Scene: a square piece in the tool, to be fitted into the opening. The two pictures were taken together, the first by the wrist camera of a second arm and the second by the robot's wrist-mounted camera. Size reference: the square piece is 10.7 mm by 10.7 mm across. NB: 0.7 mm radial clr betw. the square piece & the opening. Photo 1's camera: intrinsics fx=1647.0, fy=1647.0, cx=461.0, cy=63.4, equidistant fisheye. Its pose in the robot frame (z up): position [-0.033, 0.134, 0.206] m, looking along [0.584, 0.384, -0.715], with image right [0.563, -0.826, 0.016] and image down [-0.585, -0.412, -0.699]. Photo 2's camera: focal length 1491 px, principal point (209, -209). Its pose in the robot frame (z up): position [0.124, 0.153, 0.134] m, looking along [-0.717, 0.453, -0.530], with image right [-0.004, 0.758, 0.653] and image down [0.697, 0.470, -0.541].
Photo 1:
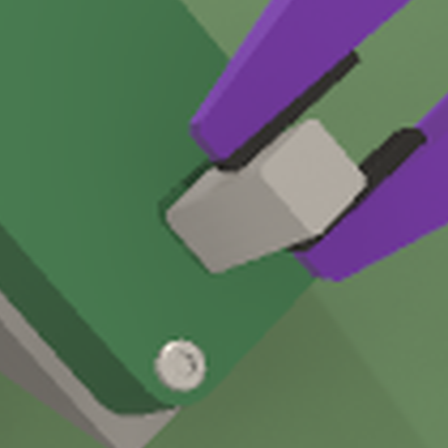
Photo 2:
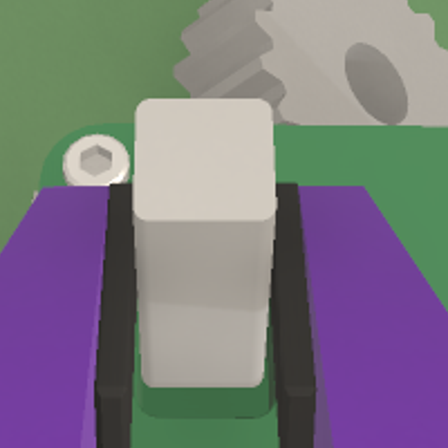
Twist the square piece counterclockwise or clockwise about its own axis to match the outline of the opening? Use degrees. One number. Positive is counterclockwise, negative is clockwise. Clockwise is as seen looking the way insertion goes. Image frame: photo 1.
-1

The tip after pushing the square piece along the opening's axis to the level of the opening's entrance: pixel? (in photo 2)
(202, 338)

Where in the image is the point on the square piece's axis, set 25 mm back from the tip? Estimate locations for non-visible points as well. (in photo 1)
(302, 181)

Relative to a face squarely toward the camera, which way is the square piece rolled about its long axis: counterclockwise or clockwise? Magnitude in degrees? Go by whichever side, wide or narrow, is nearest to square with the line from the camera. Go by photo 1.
counterclockwise, 19 deg

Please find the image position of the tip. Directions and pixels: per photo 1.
(214, 220)

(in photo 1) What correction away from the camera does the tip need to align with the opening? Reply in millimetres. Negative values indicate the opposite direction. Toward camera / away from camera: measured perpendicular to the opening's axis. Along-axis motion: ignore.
+0.8

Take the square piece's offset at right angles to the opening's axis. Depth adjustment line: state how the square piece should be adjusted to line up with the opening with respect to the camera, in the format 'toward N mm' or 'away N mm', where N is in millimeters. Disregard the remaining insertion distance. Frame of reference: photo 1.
away 0.8 mm

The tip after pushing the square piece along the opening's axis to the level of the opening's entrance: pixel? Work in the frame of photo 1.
(209, 223)

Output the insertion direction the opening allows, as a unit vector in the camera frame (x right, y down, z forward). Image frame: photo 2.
[-0.01, 0.72, 0.70]

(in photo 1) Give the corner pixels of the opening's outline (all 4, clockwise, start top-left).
(152, 210), (211, 154), (269, 222), (212, 280)

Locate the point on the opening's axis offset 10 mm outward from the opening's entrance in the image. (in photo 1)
(244, 202)

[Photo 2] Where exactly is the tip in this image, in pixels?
(202, 329)

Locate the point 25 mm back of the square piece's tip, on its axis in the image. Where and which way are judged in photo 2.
(204, 179)

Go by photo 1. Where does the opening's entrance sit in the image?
(211, 216)

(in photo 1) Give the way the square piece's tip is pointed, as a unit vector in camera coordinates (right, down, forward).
[-0.55, 0.27, 0.79]

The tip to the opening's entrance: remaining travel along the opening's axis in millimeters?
1.7 mm

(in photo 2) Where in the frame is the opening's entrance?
(206, 348)

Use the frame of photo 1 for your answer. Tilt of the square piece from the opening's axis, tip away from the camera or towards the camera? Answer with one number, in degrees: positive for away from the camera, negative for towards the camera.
0

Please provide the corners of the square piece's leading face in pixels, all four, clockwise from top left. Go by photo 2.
(144, 273), (260, 273), (264, 387), (141, 388)

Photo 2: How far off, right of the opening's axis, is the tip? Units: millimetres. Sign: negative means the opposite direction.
-0.4

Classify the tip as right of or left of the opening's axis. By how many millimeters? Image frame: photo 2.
left, 0.4 mm
